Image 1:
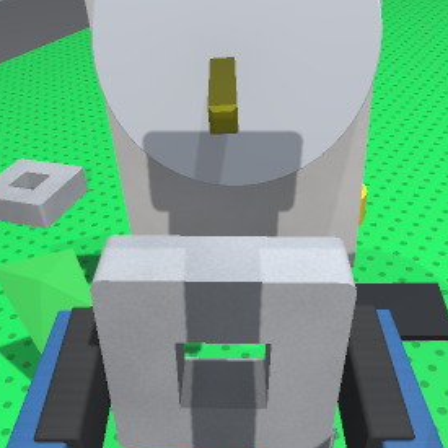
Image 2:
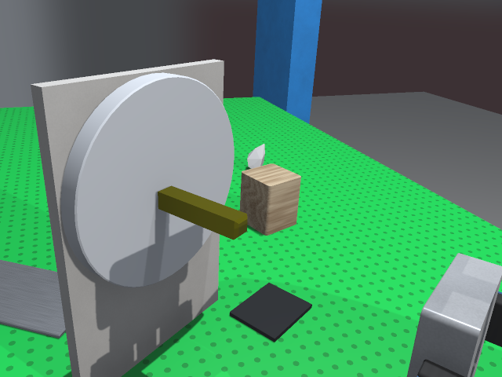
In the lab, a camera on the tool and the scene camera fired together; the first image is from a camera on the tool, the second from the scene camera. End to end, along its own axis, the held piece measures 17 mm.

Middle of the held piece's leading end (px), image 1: (224, 327)
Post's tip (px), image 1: (223, 121)
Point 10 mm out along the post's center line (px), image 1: (223, 134)
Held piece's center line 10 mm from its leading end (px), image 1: (223, 356)
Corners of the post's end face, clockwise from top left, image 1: (212, 112), (232, 111), (233, 130), (214, 132)
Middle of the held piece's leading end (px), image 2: (428, 335)
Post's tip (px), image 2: (243, 227)
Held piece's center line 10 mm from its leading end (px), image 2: (457, 347)
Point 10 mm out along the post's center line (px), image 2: (261, 234)
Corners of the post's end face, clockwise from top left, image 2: (239, 224), (247, 218), (246, 231), (238, 237)
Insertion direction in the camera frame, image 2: [-0.82, -0.26, 0.52]
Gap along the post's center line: 87.0 mm
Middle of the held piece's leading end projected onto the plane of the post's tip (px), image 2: (240, 254)
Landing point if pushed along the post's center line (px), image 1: (223, 161)

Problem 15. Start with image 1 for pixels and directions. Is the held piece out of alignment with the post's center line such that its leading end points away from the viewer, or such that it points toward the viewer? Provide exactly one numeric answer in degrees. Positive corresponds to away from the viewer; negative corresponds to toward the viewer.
1.8

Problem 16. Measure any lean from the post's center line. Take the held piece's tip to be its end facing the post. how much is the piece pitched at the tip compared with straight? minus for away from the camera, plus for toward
-1.8°

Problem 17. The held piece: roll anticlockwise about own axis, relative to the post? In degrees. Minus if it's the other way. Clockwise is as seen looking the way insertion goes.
-3.4

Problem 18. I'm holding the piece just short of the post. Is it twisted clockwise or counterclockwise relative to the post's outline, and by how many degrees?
Clockwise, 3.4 degrees.

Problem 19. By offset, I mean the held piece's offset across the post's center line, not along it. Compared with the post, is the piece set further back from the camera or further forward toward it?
Further back

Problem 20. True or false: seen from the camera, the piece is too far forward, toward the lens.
False

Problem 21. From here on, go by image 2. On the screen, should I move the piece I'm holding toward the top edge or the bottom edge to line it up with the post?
top

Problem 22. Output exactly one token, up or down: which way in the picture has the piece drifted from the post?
down

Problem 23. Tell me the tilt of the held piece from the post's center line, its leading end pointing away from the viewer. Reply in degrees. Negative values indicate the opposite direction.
2.1
